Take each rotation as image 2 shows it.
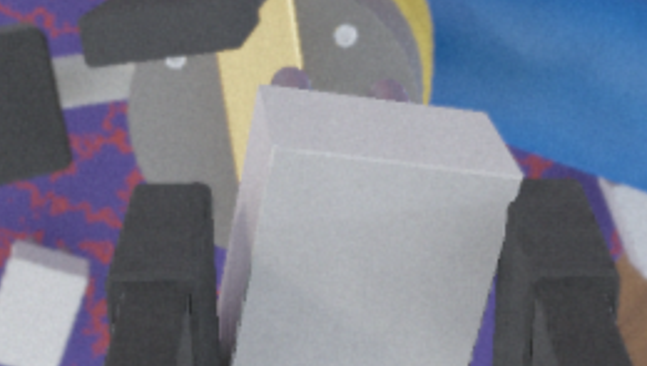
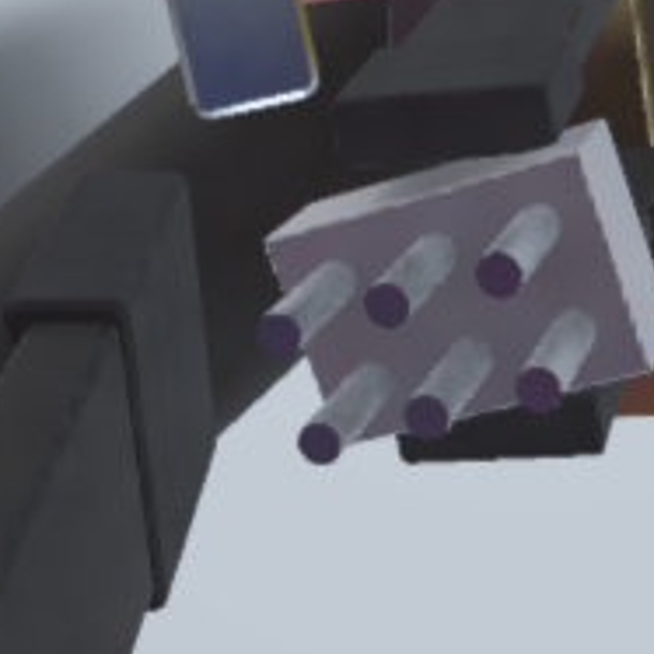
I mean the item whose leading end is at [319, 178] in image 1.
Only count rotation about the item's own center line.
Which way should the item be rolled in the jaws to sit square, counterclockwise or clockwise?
Clockwise
